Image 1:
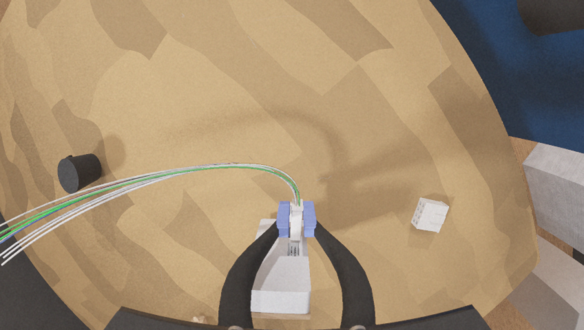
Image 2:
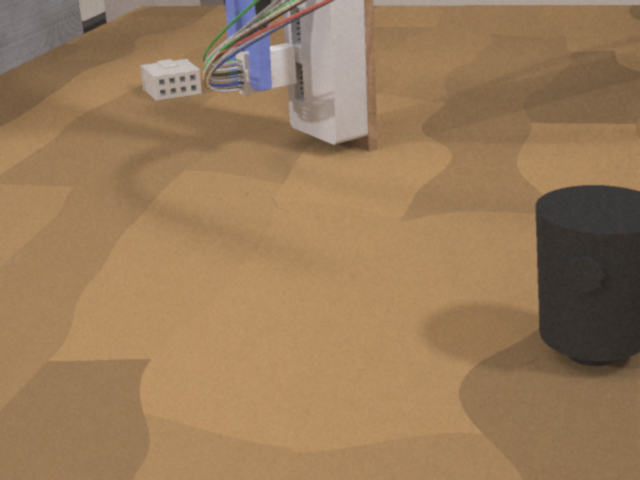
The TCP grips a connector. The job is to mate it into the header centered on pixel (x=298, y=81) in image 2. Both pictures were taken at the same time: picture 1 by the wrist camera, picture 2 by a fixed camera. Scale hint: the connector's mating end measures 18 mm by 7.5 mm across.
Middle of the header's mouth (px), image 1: [293, 232]
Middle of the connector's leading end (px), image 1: [295, 235]
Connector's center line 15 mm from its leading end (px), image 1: [296, 217]
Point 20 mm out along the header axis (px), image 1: [294, 209]
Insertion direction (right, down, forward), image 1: [-0.02, 0.97, 0.22]
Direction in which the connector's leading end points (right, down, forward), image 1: [-0.06, 0.98, 0.20]
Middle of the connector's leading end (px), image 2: [291, 63]
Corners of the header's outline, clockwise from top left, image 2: [292, 60], [302, 63], [304, 102], [295, 99]
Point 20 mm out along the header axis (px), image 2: [262, 89]
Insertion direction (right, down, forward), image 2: [0.83, -0.26, 0.50]
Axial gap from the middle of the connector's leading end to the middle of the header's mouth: 2.6 mm
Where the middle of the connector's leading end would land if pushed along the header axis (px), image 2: [296, 62]
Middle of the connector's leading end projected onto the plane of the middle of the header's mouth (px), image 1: [295, 237]
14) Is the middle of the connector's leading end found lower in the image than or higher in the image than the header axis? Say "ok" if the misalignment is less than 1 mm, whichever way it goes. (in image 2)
Higher
